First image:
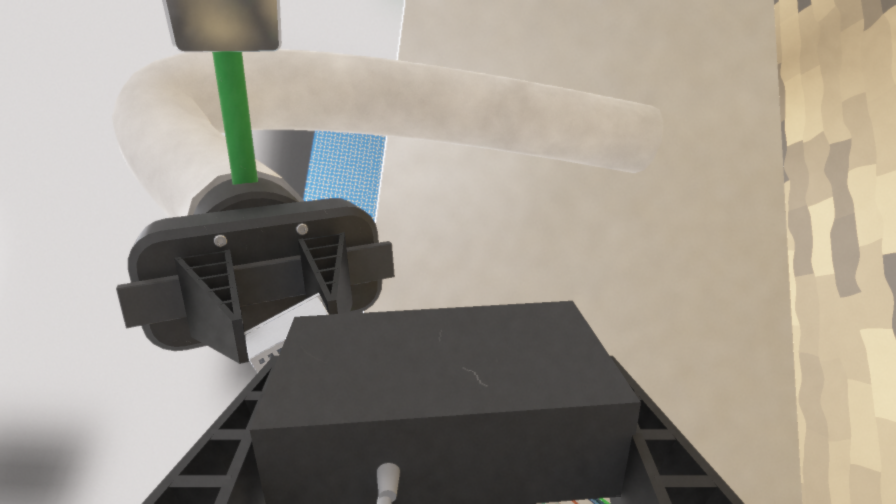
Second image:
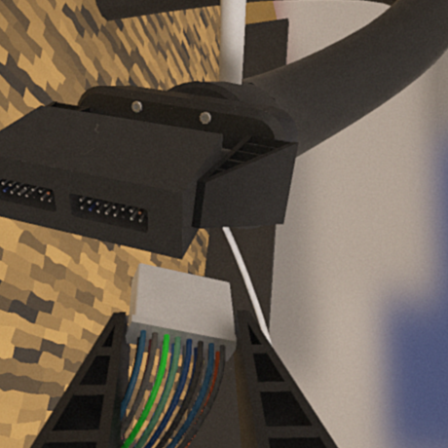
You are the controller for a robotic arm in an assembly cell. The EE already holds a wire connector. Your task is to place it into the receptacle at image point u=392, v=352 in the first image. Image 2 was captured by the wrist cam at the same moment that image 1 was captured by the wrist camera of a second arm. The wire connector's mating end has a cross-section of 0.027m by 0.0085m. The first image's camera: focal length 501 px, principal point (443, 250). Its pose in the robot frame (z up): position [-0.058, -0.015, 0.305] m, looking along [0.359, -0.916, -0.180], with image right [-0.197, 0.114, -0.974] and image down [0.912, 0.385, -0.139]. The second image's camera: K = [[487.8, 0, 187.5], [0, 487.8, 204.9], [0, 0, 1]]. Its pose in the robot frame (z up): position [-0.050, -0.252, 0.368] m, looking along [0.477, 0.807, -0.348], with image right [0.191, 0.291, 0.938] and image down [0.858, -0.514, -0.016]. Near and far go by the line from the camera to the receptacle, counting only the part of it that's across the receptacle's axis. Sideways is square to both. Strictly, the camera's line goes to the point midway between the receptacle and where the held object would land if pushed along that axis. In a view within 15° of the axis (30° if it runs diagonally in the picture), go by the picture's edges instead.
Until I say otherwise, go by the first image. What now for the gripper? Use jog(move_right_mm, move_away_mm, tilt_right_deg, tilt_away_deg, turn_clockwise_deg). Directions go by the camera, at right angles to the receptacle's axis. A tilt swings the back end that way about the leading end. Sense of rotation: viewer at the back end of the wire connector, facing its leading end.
jog(27.9, -14.3, 18, -12, -19)
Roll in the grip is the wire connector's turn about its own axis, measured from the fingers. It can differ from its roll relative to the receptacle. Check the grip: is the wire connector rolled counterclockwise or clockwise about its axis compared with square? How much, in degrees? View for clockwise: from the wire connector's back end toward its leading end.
Clockwise, 19°
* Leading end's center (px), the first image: (295, 347)
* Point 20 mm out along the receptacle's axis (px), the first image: (393, 316)
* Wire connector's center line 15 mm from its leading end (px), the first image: (289, 329)
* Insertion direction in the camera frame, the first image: [0.08, 0.38, -0.92]
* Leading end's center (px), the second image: (181, 282)
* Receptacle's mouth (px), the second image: (108, 212)
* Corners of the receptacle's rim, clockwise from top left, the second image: (68, 192), (147, 209), (148, 233), (71, 216)
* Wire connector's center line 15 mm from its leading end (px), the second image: (181, 325)
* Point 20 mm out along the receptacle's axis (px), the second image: (76, 249)
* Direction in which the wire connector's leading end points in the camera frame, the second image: [-0.02, -0.63, 0.77]
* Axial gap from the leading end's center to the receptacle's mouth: 15.8 mm
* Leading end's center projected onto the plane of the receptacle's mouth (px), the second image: (198, 249)
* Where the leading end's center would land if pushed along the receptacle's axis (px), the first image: (284, 378)
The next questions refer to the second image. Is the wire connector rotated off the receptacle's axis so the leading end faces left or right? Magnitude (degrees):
Left, 21°
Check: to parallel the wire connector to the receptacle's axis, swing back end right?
No
